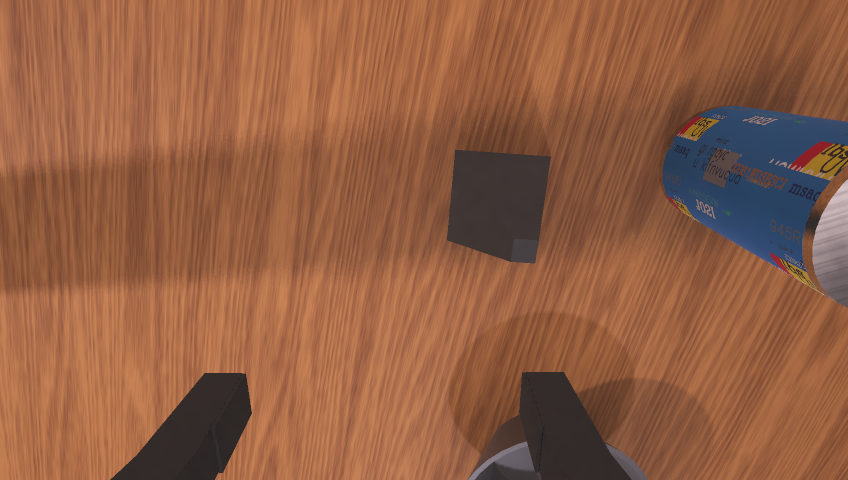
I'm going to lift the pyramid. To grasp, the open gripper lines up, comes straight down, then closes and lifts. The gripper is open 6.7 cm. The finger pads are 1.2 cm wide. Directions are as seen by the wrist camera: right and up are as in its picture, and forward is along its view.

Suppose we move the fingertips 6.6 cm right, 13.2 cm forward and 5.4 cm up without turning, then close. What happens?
It's held firmly, and lifts cleanly.
